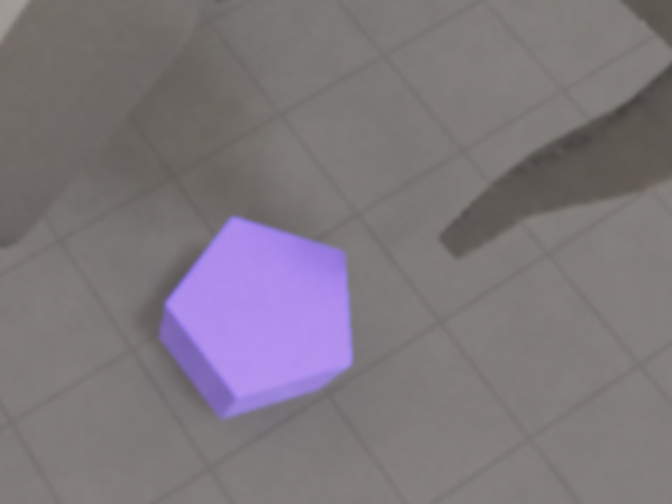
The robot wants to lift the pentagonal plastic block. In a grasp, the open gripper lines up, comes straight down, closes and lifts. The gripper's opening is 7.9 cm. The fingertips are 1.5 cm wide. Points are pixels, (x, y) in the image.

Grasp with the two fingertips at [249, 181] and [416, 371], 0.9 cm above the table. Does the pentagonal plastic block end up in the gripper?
No.
